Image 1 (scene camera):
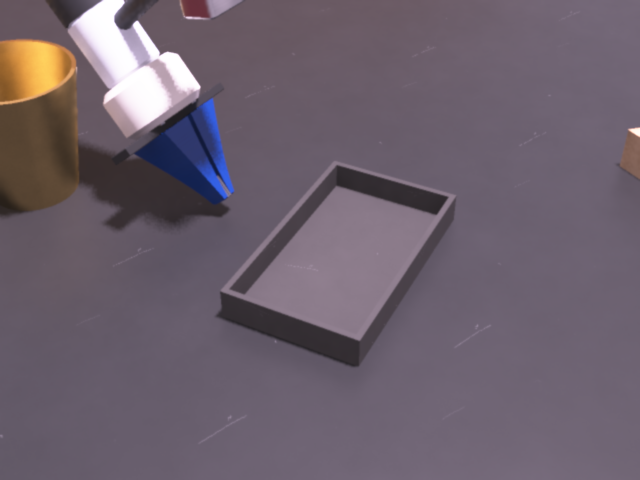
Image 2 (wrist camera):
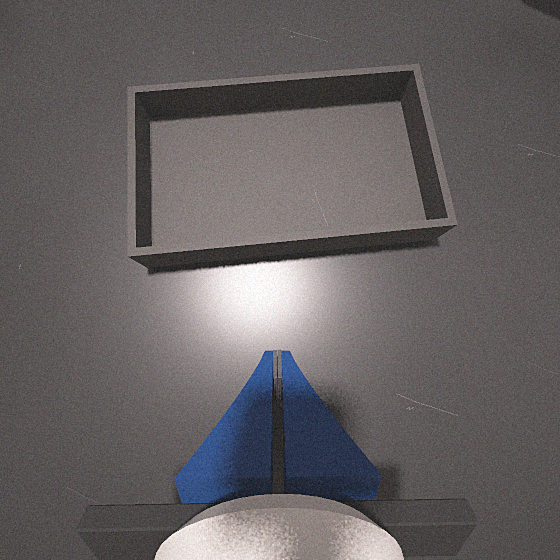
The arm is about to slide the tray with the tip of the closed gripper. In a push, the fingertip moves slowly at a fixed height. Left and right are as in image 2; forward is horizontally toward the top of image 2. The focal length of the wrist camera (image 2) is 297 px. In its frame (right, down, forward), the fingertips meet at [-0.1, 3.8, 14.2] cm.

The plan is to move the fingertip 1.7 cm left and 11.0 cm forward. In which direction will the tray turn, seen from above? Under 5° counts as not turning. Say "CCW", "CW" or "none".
CW

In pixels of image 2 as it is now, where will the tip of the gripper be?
[246, 154]

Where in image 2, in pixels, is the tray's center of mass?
[284, 169]

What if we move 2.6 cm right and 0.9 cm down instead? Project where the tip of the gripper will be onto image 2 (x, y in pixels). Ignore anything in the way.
[327, 359]

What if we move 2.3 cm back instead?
[277, 411]
